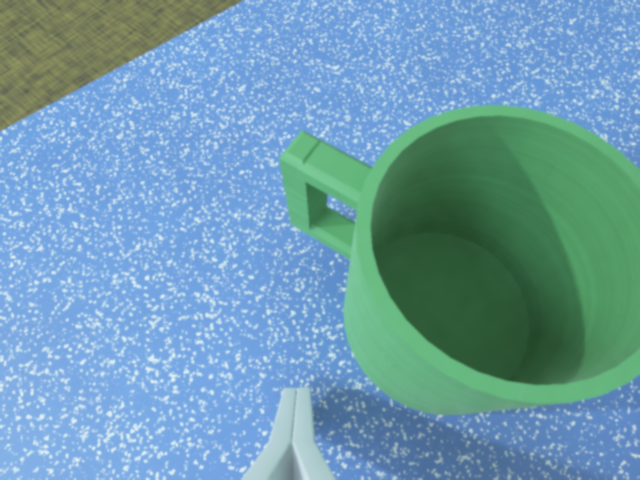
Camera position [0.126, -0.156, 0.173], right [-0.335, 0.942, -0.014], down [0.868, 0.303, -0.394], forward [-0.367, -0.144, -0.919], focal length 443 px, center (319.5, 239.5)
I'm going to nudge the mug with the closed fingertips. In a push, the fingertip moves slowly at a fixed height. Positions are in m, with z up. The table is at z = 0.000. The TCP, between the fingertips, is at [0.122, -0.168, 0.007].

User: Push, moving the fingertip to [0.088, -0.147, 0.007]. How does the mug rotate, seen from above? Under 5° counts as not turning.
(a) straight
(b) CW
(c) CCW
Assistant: a

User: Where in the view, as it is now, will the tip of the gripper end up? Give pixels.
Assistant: [383, 335]
